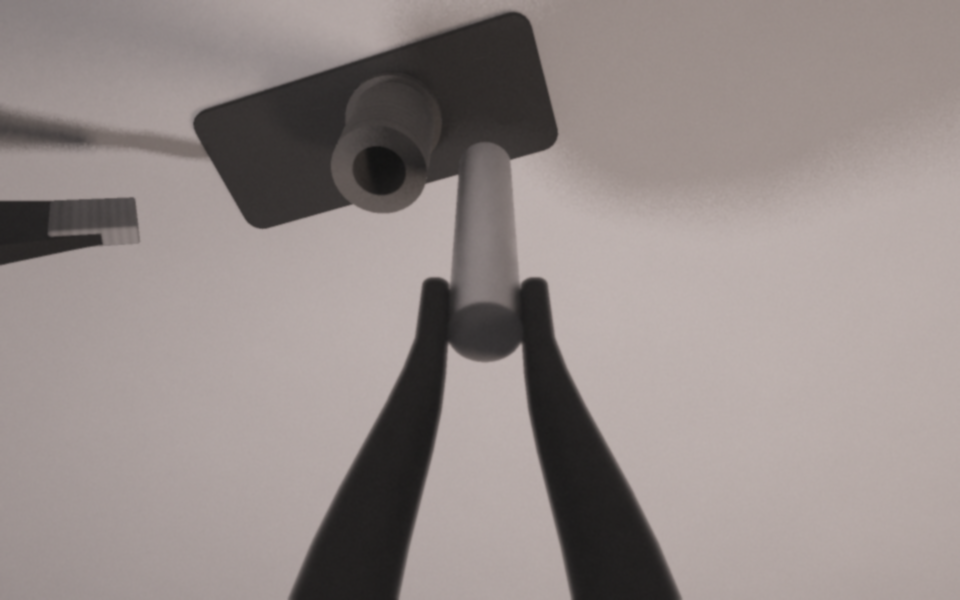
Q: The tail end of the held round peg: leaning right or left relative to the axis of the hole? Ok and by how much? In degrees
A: 0°
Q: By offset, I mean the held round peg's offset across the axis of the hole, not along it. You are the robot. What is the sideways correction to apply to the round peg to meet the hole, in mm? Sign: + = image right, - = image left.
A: -27.1 mm
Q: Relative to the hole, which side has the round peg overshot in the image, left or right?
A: Right
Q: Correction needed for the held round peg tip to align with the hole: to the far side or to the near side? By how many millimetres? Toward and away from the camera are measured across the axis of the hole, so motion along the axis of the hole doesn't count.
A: 7.7 mm to the far side
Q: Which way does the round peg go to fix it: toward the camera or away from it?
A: Away from the camera, 7.7 mm.
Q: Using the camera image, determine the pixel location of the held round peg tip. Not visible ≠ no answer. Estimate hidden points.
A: (485, 167)
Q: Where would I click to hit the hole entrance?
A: (379, 171)
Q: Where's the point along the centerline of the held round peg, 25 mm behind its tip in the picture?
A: (485, 212)
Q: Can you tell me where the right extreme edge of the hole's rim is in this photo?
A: (405, 175)
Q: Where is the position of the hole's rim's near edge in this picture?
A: (381, 146)
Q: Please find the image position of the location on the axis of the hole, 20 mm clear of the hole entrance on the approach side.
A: (368, 206)
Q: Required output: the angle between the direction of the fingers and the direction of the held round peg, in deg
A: 0
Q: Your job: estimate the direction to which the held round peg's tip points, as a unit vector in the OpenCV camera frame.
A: [0.00, -0.58, 0.82]
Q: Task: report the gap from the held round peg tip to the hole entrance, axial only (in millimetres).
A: 3.1
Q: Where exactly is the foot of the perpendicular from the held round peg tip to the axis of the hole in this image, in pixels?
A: (377, 176)
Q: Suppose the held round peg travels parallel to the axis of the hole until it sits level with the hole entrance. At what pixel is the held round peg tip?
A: (485, 162)
